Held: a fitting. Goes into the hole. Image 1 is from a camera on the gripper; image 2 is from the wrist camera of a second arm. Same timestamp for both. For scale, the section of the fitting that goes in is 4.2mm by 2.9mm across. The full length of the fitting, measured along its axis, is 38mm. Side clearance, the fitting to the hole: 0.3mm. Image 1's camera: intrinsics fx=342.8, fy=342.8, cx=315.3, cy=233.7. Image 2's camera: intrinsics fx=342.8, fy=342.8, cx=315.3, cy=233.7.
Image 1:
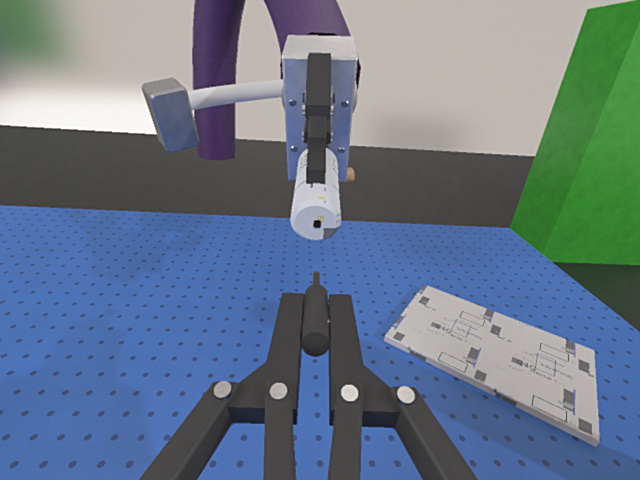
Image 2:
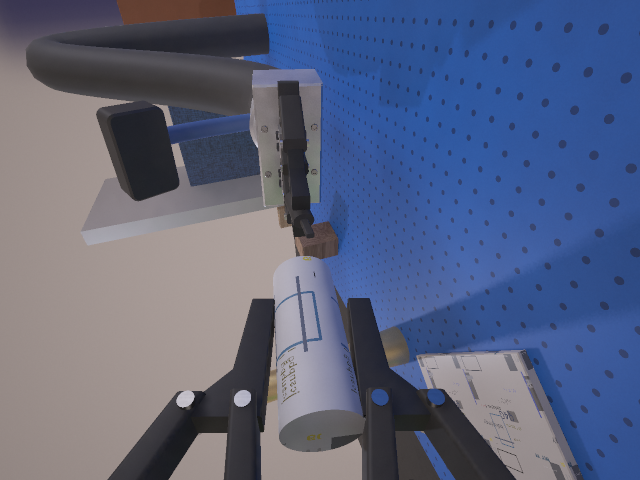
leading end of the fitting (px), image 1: [316, 275]
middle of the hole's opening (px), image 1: [317, 224]
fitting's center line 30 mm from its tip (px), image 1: [315, 327]
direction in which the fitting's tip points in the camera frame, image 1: [0.01, -0.49, 0.87]
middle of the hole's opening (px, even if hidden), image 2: [303, 276]
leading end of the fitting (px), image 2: [310, 235]
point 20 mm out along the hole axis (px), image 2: [298, 246]
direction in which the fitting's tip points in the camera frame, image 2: [0.27, 0.57, -0.78]
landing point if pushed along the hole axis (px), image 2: [318, 275]
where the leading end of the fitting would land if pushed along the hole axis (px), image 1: [317, 234]
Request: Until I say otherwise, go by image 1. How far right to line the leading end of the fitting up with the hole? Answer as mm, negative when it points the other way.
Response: 0
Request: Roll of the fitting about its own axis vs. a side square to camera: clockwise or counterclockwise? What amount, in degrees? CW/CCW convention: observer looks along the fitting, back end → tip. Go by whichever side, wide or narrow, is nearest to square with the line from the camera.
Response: Hard to tell from this view: somewhere between 6 deg clockwise and 26 deg counterclockwise. A closer look or another angle would help.
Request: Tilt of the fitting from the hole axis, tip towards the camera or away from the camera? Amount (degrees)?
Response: away, 8 deg
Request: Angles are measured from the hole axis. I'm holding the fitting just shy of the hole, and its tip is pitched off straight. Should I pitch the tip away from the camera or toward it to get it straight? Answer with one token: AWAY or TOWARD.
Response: TOWARD
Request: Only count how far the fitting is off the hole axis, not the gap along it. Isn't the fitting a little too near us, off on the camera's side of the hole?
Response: No
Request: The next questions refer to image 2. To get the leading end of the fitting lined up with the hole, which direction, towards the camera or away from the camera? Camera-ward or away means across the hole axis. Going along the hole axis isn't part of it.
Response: towards
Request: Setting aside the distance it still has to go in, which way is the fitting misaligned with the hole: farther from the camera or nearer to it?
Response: Farther
